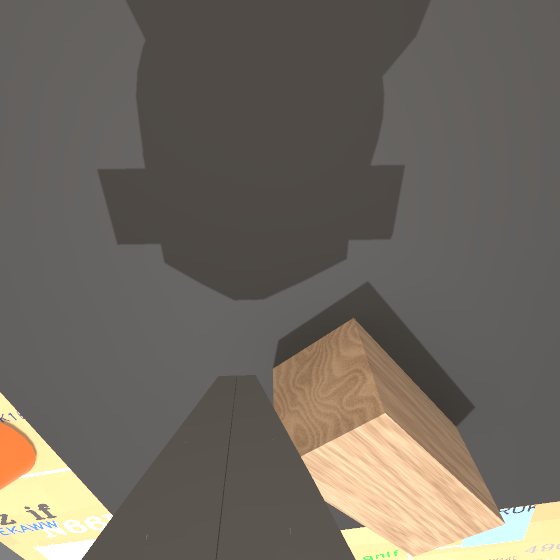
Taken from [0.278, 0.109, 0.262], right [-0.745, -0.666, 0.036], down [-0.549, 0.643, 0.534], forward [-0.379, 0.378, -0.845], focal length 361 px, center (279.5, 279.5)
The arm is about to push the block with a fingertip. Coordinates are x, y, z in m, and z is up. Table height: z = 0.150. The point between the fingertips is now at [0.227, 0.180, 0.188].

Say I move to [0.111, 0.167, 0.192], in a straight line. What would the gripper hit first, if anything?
The block
